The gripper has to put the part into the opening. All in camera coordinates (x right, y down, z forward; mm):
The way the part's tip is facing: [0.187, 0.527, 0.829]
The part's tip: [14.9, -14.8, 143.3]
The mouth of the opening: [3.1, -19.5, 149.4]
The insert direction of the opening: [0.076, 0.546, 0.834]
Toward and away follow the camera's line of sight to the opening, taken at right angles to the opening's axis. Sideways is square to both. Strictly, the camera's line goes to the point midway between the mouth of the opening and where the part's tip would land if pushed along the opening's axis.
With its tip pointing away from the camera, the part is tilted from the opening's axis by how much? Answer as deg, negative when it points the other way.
1
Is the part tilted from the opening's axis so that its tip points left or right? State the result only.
Right
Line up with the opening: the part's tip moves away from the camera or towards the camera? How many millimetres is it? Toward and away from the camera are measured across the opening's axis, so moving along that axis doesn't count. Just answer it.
7.3 mm away
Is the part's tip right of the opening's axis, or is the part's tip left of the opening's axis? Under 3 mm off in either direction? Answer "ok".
Right
